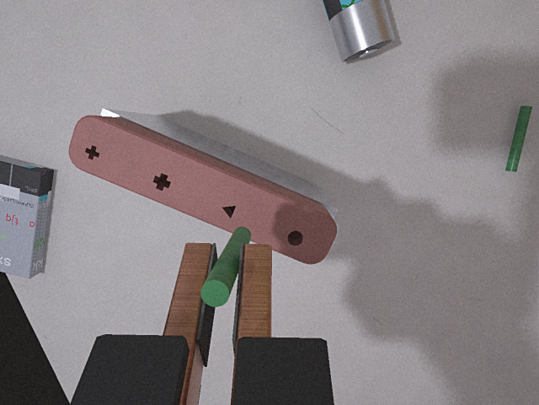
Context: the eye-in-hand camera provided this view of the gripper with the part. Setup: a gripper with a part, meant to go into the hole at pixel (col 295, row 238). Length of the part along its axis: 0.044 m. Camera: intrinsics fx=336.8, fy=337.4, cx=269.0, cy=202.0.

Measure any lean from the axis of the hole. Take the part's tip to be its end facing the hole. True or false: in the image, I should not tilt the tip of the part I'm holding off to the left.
False
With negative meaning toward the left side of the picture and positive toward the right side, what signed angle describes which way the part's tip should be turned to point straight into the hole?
-2°
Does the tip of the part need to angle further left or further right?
Further left
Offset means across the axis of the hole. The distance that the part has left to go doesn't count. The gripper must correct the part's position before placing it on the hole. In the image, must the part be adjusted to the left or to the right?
To the right
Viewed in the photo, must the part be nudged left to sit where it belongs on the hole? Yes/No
No
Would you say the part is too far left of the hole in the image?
Yes
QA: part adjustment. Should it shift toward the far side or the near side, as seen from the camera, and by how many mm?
Far side, 10 mm
